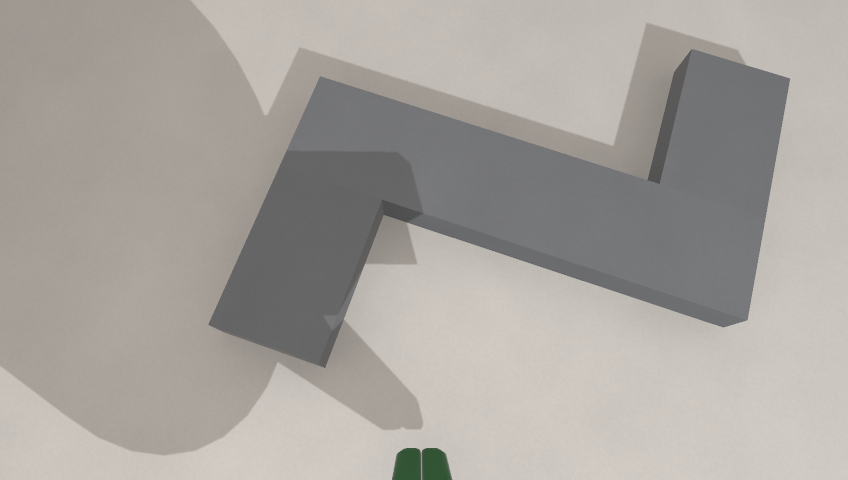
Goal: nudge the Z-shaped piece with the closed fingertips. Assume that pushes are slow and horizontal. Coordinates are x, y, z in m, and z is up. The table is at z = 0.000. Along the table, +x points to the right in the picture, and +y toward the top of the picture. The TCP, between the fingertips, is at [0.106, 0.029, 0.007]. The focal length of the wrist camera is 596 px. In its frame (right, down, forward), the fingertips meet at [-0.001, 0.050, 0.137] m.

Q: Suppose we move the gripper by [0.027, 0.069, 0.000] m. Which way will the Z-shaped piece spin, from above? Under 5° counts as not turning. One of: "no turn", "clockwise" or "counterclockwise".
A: no turn

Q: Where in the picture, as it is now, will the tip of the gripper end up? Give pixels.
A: [524, 177]

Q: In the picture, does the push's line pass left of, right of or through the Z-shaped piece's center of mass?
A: Through it
